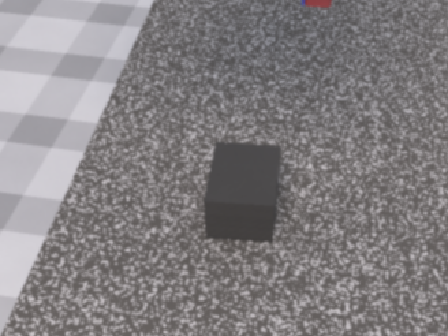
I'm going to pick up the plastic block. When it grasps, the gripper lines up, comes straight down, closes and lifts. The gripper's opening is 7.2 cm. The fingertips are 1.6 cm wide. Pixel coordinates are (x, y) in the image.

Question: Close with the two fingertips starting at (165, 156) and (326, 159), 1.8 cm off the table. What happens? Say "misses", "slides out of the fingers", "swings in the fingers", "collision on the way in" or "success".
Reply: success
